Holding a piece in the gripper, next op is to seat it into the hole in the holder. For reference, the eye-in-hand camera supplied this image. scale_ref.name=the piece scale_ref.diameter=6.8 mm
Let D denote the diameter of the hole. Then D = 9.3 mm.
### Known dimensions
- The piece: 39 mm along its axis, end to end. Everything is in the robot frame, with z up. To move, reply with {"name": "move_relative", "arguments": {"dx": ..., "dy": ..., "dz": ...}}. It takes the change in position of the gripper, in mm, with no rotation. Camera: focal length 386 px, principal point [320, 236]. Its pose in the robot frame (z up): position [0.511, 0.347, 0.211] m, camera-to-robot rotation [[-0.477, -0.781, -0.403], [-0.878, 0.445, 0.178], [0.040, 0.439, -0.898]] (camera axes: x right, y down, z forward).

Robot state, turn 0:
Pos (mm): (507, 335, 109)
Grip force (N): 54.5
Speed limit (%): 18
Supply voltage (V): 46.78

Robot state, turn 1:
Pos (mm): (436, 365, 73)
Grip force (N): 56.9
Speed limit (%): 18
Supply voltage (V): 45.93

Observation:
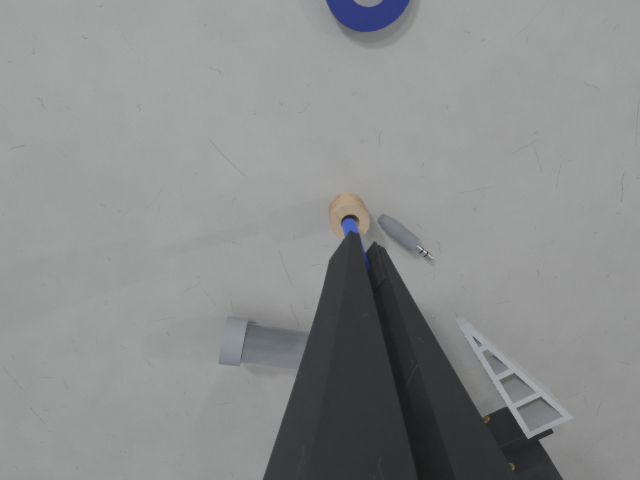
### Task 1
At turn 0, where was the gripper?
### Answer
(507, 335, 109)

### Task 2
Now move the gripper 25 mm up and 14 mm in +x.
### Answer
{"name": "move_relative", "arguments": {"dx": 14, "dy": 0, "dz": 25}}

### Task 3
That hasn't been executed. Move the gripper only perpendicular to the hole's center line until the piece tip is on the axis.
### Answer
{"name": "move_relative", "arguments": {"dx": -2, "dy": 0, "dz": 0}}
